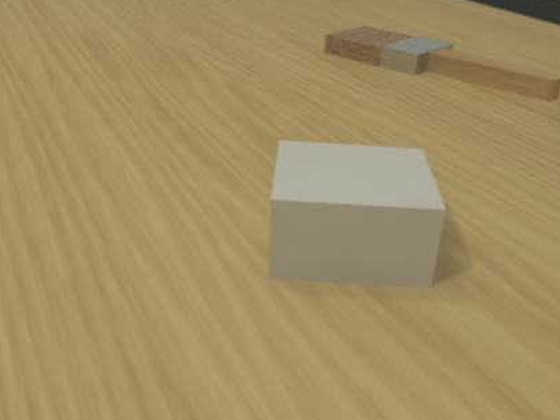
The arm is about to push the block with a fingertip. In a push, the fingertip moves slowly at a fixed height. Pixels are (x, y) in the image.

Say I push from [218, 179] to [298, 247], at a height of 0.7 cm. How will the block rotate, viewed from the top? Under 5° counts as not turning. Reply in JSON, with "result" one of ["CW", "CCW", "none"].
{"result": "CCW"}
